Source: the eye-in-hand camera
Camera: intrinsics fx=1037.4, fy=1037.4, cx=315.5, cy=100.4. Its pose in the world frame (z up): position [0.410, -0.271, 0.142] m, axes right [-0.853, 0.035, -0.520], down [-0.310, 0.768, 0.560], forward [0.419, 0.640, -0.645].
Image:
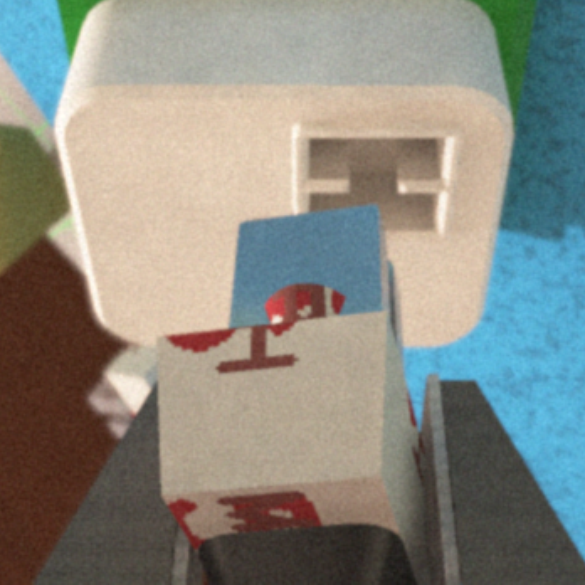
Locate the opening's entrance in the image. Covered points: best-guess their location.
(374, 190)

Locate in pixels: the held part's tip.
(322, 255)

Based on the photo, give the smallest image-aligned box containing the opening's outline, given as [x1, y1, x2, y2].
[307, 142, 445, 235]

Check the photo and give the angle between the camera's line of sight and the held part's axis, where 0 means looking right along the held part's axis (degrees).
50

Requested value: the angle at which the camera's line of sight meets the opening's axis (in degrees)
46

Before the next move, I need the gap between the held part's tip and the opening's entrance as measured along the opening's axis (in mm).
21

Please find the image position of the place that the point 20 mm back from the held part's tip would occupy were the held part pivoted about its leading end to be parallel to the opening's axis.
(322, 388)

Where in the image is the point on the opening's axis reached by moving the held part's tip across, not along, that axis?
(380, 303)

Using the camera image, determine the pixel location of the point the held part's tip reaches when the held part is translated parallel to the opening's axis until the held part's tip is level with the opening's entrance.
(322, 143)

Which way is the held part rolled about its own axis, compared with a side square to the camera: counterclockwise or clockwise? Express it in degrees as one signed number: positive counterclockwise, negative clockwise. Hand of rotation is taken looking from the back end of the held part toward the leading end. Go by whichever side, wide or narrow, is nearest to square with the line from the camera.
12

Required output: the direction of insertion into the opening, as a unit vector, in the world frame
[0.51, -0.02, -0.86]

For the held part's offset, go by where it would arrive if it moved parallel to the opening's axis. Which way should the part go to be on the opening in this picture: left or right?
right

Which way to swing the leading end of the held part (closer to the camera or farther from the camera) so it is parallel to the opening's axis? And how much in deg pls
0°

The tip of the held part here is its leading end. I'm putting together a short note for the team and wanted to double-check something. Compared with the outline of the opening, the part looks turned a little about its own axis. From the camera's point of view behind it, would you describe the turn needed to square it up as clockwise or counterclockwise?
Clockwise

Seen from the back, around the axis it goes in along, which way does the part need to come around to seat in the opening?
Clockwise

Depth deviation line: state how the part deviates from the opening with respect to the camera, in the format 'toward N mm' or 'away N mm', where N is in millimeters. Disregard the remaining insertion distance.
toward 10 mm

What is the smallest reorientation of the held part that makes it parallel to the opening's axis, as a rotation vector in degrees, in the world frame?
[0, -1, 0]

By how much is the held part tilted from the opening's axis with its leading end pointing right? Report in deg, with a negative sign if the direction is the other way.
1

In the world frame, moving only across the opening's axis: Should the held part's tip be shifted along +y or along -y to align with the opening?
+y

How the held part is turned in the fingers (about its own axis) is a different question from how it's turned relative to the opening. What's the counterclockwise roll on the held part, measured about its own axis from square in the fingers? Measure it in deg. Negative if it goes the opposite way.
12
